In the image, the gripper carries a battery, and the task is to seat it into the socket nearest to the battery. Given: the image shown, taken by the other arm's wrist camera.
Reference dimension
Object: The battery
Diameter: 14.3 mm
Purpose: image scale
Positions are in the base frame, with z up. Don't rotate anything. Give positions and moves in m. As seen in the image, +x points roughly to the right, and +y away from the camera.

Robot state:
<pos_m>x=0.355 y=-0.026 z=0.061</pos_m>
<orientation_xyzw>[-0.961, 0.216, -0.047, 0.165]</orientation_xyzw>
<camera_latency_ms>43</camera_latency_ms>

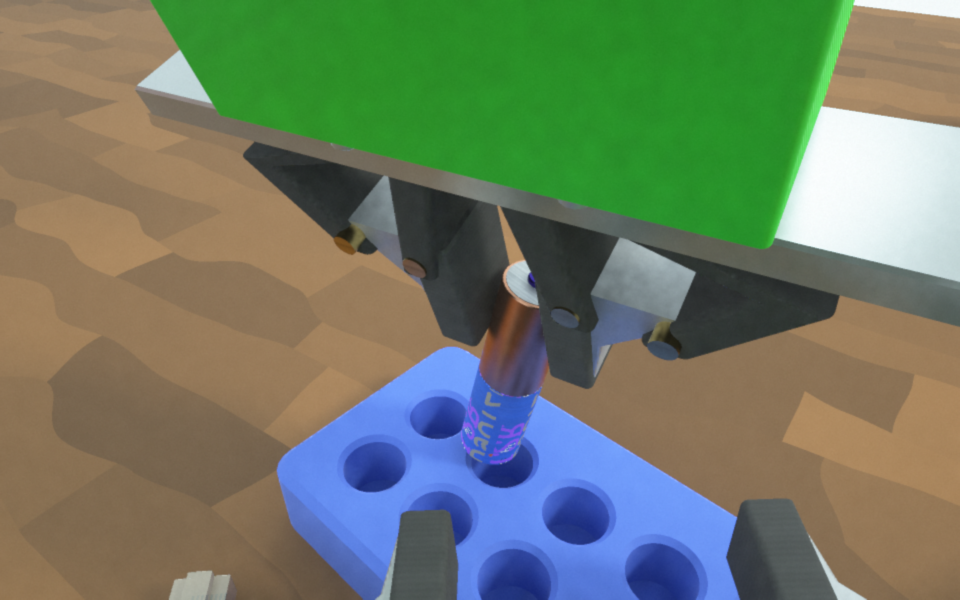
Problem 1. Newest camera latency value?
43 ms
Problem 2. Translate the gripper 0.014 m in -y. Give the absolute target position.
x=0.355 y=-0.040 z=0.061
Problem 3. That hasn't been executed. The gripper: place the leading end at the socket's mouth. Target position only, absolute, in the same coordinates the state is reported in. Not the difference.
x=0.358 y=-0.029 z=0.058
